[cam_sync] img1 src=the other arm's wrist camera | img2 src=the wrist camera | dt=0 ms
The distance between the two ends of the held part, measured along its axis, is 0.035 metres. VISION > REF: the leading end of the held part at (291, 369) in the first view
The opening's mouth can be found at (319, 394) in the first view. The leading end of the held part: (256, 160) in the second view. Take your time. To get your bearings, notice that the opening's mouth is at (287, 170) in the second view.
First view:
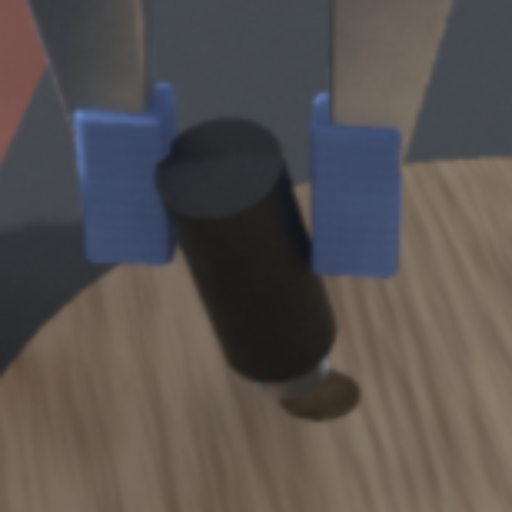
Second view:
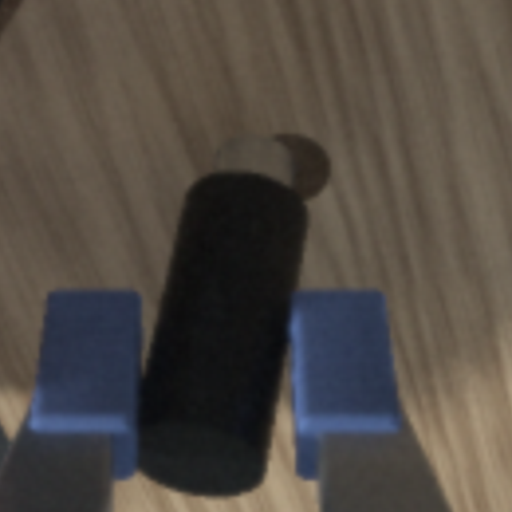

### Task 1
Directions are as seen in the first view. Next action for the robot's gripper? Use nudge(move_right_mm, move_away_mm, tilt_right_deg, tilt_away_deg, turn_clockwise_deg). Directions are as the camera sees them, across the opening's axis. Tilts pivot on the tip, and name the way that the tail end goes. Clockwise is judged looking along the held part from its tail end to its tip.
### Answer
nudge(3.0, -2.5, 11, 15, 0)
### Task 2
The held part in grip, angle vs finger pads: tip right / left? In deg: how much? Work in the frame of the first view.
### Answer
right, 10°
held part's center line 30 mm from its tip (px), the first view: (229, 198)
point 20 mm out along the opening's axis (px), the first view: (319, 247)
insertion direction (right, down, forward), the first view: [-0.08, 0.80, 0.60]
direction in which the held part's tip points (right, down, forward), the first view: [0.09, 0.60, 0.80]
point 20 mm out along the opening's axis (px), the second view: (294, 292)
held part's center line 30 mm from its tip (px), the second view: (205, 413)
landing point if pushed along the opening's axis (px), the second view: (256, 152)
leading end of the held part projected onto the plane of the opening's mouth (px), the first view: (291, 379)
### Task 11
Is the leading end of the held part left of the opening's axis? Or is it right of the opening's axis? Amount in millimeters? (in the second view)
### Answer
left, 3.1 mm
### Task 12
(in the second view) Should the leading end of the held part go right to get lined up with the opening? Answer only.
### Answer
yes
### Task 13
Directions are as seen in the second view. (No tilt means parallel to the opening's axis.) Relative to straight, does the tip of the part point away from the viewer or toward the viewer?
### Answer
toward
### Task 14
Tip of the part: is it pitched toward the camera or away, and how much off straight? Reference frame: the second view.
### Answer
Toward, 16°
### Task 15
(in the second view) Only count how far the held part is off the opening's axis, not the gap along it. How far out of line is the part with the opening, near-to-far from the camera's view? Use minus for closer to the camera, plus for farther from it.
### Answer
-2.4 mm
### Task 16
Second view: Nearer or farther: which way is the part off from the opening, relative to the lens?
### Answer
Nearer
